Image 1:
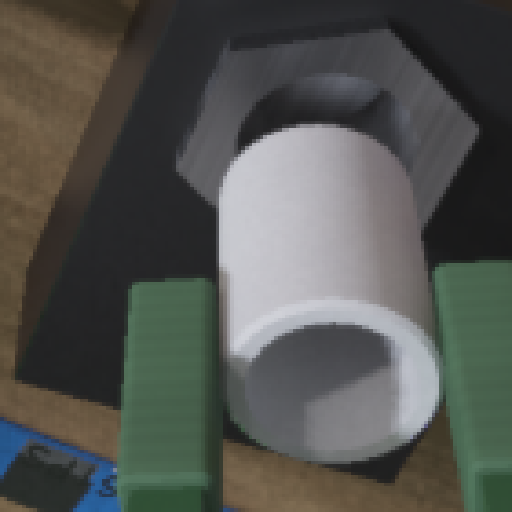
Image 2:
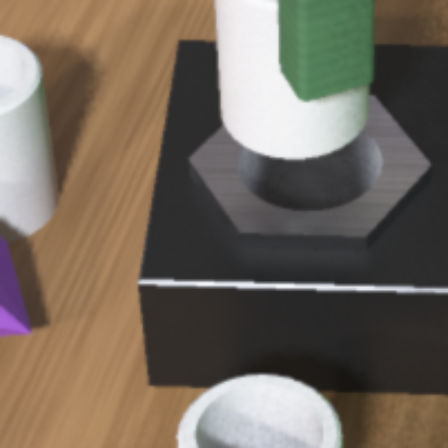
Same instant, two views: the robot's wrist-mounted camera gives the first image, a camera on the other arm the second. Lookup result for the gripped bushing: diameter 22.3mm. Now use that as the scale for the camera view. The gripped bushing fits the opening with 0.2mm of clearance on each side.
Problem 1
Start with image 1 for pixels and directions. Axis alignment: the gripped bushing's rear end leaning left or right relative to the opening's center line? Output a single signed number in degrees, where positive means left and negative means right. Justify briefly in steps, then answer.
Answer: Leading end at (315, 203)
20 mm back along its center line: (326, 326)
If it were straight, that would be at (332, 326)
The difference has a component of 5.3 px left
At about 9.66 px/mm, that's 5.3 / 9.66 = 0.5 mm
Its rear end leans asin(0.5 / 20) = 1° that way, so its leading end points right
Final answer: 1

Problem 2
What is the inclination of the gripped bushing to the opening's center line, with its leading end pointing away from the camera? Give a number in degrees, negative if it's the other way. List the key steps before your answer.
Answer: If it were straight, the gripped bushing would be seen about 39° from end-on
It's seen about 39° from end-on
Its rear end leans 39 - 39 = 0°
Final answer: 0

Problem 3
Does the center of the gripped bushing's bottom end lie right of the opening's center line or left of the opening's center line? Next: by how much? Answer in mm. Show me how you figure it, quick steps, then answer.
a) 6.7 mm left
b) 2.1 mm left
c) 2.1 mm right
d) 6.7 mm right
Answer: Leading end at (315, 203), opening at (326, 150)
Gap along the axis ≈ 13.9 mm
Pushed straight in, it lands at (306, 131)
Its miss has a component of 17.1 px left
Scale that way ≈ 8.09 px/mm
Offset = 17.1 / 8.09 = 2.1 mm
Final answer: b

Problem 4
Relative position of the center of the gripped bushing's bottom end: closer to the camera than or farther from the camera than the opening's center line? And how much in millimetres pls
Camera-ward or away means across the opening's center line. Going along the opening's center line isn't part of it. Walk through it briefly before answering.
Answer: Image 1: leading end at (315, 203), opening at (326, 150)
Image 2: leading end at (295, 108), opening at (309, 161)
Let g be the gap along the axis, d the offset away from image 1's camera, and s the offset to the right in image 1
s ≈ -2.1 mm
In image 1 it looks 5.9 mm out along the axis: 0.61 g + 0.79 d + 0.01 s = 5.9
In image 2 it looks -2.0 mm across the axis (right is positive): 0.91 d - 0.42 s = -2.0
Solving: g = 13.8 mm, d = -3.2 mm
Final answer: Closer, 3.2 mm

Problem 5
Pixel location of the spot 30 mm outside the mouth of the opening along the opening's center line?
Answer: (351, 320)

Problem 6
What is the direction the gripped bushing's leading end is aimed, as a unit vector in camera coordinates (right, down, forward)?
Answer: [0.06, -0.48, 0.88]

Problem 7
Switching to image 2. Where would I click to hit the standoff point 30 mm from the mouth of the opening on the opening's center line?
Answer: (305, 9)

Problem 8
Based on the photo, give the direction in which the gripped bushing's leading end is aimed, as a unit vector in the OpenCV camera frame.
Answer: [0.01, 0.71, 0.71]

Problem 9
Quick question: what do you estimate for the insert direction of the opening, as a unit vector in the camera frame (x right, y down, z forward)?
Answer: [0.02, 0.73, 0.69]

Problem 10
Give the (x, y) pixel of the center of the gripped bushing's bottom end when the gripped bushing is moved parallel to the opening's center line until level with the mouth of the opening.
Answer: (297, 175)

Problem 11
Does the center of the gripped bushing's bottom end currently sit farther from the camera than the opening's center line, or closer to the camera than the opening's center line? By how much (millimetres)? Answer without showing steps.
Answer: Closer, 3.2 mm
